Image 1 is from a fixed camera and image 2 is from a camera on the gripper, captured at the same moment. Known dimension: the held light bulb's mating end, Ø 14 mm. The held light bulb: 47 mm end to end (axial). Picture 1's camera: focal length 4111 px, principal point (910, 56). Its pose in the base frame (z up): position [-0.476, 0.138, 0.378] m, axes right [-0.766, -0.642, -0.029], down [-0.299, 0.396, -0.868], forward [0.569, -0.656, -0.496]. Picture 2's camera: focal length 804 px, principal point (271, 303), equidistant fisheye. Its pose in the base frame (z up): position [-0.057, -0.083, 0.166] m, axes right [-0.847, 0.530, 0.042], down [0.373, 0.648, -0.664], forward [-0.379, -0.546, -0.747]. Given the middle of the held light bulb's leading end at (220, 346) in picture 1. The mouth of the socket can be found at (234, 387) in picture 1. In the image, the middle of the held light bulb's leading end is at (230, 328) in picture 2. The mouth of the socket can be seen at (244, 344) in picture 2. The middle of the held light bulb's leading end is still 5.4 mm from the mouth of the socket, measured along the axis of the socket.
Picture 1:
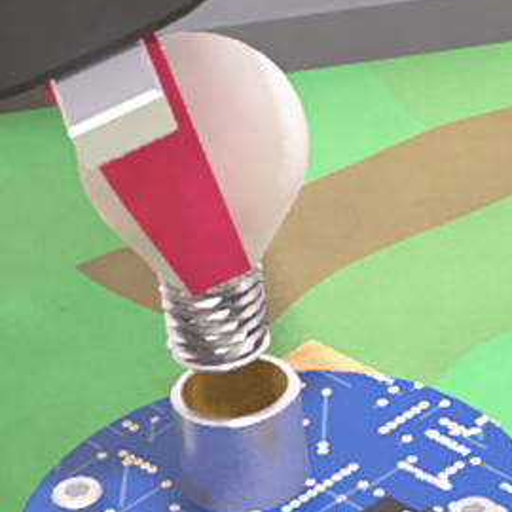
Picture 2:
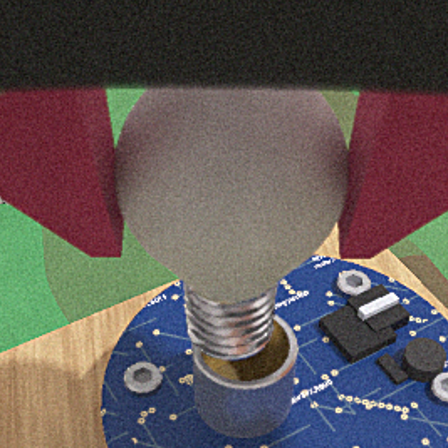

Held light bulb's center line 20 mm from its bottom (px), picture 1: (203, 221)
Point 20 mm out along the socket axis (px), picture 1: (218, 263)
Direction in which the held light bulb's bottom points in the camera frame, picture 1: [0.03, 0.87, 0.50]
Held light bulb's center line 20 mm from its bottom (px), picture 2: (230, 235)
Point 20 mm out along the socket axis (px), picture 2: (247, 258)
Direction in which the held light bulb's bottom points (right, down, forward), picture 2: [-0.04, 0.66, 0.75]
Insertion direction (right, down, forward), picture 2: [-0.04, 0.66, 0.75]
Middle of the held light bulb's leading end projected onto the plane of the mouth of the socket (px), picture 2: (230, 349)
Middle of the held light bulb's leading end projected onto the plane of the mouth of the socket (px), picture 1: (224, 379)

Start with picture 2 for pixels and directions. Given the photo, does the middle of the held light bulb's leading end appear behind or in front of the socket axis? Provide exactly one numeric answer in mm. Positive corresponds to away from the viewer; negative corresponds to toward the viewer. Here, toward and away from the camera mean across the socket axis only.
-1.0

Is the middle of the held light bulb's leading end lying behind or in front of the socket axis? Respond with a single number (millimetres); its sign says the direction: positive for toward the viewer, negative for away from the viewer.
1.0

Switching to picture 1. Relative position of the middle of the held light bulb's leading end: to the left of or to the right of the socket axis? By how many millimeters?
1.2 mm left

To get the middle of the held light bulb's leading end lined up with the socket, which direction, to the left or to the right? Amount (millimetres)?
1.2 mm right
